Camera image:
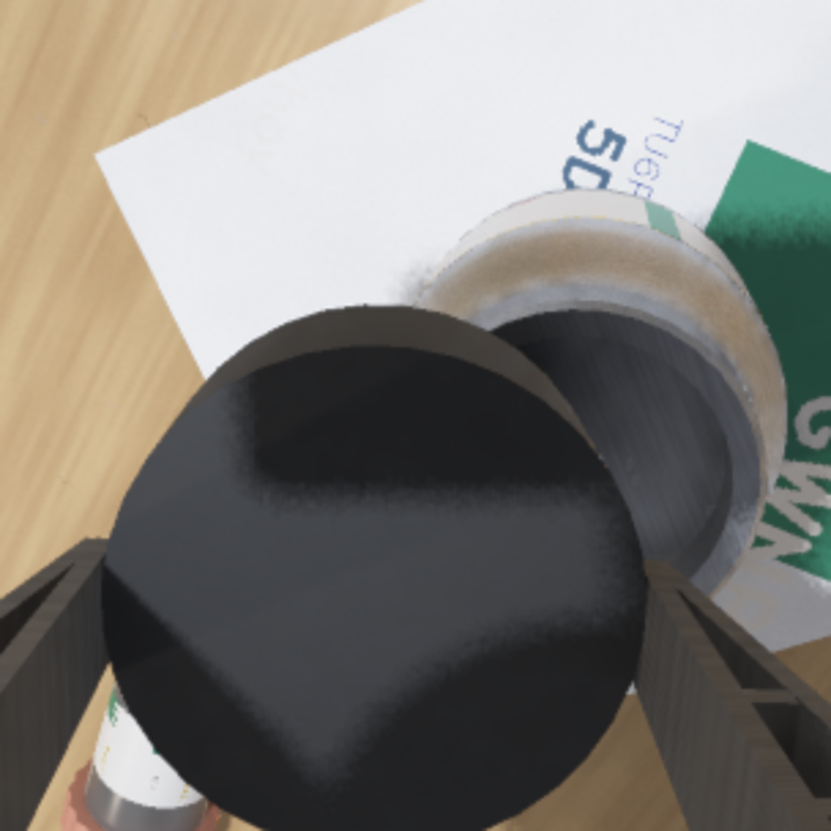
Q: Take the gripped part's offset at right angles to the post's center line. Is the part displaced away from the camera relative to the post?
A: Yes

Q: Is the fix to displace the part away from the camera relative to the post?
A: No

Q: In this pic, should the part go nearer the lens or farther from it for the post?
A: Nearer

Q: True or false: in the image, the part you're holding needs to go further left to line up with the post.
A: False

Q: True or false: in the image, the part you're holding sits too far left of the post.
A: True

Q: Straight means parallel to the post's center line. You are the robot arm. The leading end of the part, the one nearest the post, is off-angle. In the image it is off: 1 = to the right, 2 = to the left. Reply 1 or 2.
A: 2

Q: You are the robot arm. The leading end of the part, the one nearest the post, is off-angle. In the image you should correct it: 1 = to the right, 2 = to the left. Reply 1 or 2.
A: 1

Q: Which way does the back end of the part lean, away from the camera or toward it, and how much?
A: Toward the camera, 7 degrees.

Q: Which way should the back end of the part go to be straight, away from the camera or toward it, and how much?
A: Away from the camera, 7 degrees.

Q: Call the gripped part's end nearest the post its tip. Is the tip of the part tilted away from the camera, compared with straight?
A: Yes
